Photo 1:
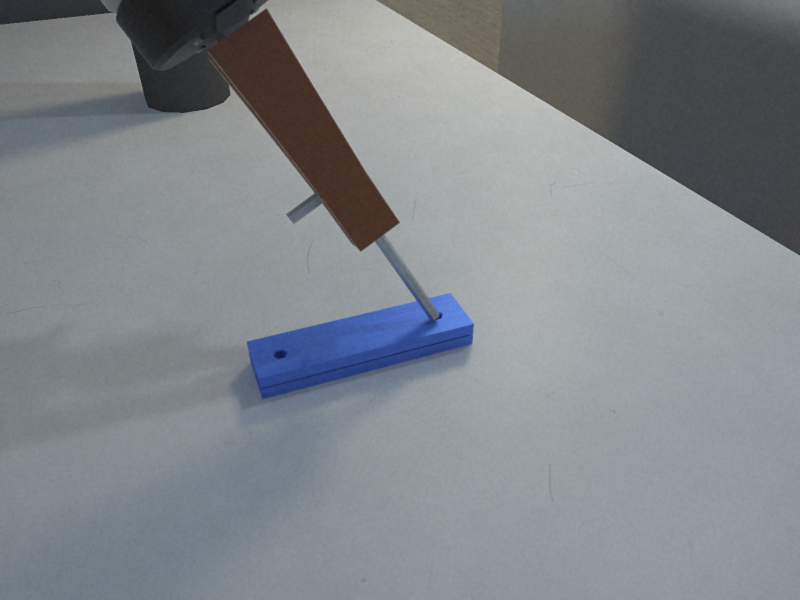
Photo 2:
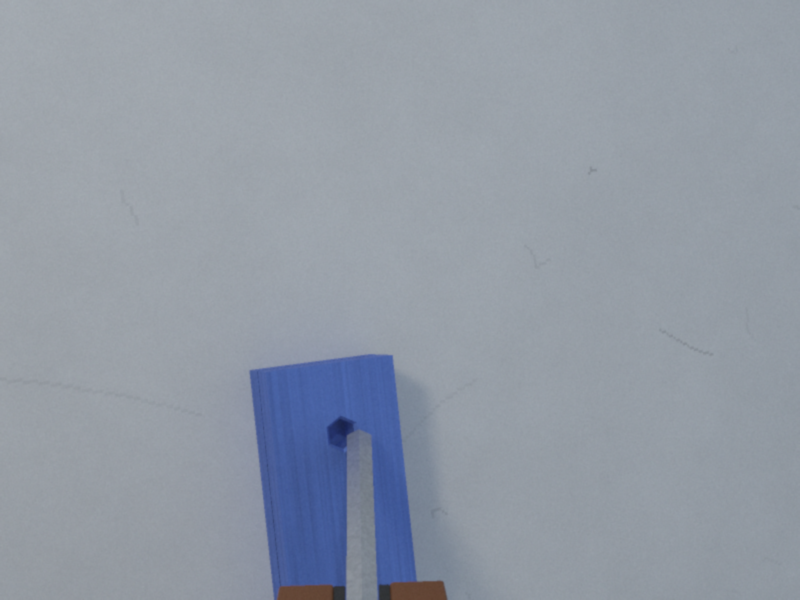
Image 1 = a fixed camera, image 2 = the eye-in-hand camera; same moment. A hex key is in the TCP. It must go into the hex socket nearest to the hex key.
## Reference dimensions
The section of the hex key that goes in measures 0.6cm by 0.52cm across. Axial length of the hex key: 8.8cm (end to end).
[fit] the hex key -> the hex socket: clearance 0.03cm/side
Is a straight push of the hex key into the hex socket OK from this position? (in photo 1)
Not yet. Tilt the hex key's back end 33° right and 10° towards the camera, pivoting on its tip. Move the hex key 3 mm away from the camera. Then guide it straight in.
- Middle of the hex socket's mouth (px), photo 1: [435, 315]
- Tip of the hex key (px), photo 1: [435, 317]
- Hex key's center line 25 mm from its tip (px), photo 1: [409, 279]
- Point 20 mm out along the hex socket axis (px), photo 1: [436, 284]
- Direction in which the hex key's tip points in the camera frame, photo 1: [0.55, 0.76, 0.36]
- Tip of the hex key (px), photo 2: [359, 439]
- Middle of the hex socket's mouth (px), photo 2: [342, 434]
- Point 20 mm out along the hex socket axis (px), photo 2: [377, 443]
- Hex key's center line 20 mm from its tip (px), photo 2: [360, 498]
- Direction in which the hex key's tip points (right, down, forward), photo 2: [-0.05, -0.44, 0.89]
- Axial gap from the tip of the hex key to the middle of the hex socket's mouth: 2 mm
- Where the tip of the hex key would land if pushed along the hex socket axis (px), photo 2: [356, 439]
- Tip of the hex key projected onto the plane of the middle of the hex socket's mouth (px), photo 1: [435, 319]
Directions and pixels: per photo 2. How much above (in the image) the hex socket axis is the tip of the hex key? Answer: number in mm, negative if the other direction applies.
0
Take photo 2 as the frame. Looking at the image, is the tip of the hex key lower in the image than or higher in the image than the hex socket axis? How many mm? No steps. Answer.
0 mm
